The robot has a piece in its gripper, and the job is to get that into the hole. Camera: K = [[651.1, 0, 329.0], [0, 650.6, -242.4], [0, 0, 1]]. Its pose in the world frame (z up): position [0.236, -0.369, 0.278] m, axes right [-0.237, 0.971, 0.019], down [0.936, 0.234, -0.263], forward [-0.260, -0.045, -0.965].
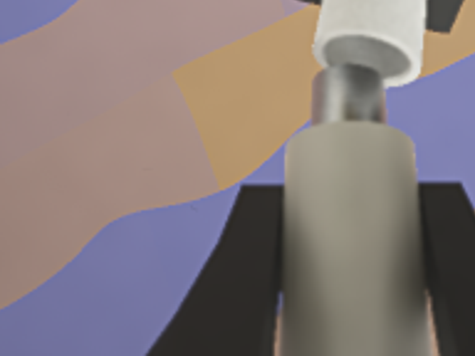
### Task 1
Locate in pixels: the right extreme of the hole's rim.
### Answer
[408, 68]
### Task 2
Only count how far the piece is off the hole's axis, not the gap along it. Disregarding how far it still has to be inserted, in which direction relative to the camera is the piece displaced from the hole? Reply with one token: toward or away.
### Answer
away
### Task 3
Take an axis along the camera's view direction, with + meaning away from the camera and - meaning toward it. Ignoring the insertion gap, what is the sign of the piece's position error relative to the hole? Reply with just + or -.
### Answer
+
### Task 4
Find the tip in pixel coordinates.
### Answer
[347, 81]
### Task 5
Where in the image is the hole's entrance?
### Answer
[366, 59]
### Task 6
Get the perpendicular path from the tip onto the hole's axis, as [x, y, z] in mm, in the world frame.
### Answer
[-3.2, 1.6, 4.5]
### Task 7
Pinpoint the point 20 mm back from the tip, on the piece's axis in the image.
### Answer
[352, 240]
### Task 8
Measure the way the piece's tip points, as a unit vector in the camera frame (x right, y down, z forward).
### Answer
[-0.01, -0.60, 0.80]
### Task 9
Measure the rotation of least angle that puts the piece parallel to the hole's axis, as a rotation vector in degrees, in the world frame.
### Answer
[6, 3, -9]
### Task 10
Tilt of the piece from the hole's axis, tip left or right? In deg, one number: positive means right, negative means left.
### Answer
-11
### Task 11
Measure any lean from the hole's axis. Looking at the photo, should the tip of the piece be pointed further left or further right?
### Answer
It should be pointed further right.
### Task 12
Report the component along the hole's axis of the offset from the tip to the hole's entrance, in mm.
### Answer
1.1
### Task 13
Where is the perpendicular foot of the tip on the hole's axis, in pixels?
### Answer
[365, 67]
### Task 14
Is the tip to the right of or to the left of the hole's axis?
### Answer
Left
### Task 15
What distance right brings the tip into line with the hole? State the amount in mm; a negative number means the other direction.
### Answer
2.2
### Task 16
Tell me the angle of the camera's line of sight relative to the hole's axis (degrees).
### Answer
63
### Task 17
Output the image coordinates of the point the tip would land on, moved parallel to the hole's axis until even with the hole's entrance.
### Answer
[349, 73]
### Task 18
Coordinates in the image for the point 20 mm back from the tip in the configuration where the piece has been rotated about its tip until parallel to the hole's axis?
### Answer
[322, 238]
